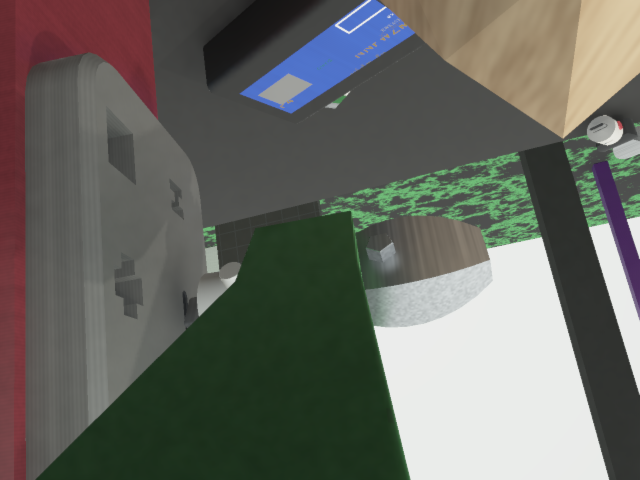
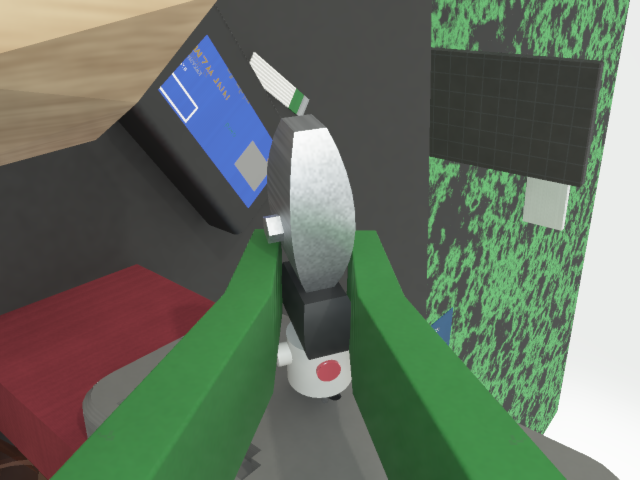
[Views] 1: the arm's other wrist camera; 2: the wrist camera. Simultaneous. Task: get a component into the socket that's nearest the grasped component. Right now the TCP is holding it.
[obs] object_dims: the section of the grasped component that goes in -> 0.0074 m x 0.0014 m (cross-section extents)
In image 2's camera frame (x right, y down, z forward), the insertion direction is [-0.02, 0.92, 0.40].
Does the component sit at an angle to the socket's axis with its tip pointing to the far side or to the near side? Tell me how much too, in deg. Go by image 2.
5 deg to the far side

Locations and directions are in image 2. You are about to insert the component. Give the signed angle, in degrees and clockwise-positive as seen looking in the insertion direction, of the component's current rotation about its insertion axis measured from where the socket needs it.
+33°

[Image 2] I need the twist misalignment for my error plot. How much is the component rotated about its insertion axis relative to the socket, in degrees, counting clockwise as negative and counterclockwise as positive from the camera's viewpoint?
-33°

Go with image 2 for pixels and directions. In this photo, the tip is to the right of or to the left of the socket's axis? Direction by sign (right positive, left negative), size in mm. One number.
-0.6

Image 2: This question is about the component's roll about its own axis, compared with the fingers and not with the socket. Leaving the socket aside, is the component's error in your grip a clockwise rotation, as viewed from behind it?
No

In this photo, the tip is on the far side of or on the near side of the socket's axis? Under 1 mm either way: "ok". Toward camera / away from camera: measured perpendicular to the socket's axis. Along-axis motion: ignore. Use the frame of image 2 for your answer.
near side

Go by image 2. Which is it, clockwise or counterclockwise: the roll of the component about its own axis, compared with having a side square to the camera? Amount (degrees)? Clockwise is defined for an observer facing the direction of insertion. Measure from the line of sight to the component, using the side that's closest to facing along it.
15 deg counterclockwise

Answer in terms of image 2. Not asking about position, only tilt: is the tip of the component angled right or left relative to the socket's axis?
right

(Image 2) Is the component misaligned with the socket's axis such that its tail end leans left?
yes
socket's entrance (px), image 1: (186, 311)
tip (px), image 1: (188, 312)
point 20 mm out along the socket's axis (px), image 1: (284, 294)
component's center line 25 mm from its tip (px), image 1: (311, 288)
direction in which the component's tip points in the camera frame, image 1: [-0.96, 0.20, 0.18]
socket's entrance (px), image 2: (323, 390)
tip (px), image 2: (320, 391)
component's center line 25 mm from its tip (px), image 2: (314, 291)
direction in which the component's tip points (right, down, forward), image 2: [0.05, 0.88, 0.47]
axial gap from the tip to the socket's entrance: 1.0 mm
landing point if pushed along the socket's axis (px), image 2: (320, 395)
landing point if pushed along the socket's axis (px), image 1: (183, 313)
